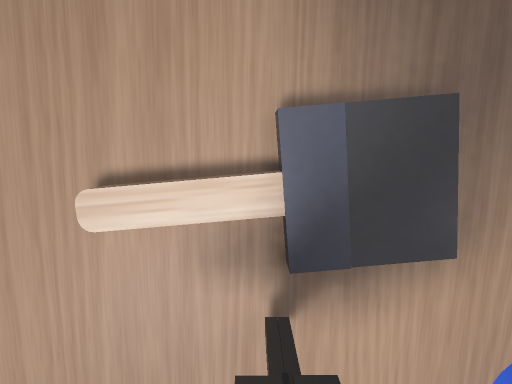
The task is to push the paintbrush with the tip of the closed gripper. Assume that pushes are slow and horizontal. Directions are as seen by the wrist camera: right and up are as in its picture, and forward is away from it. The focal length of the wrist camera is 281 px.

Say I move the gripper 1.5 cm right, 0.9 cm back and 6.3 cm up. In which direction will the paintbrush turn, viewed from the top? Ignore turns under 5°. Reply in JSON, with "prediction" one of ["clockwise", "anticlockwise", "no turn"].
{"prediction": "no turn"}
